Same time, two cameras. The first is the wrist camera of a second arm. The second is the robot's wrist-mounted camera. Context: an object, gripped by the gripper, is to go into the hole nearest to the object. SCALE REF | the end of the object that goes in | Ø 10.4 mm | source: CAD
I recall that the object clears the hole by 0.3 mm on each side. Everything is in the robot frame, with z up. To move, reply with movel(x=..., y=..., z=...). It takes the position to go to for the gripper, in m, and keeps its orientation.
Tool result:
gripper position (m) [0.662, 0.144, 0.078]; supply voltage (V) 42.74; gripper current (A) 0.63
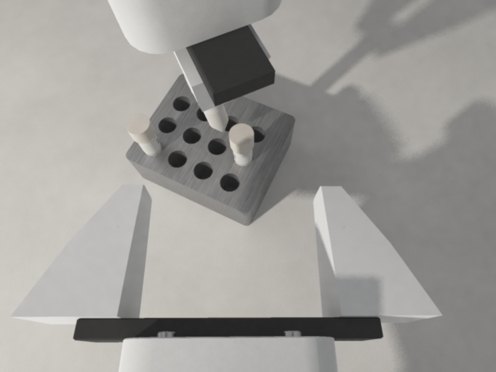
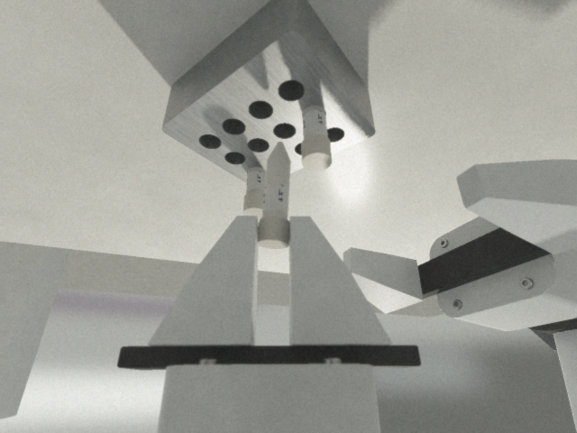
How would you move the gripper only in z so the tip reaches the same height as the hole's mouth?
movel(x=0.662, y=0.144, z=0.066)
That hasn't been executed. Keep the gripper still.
movel(x=0.662, y=0.144, z=0.078)
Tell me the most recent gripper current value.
0.63 A
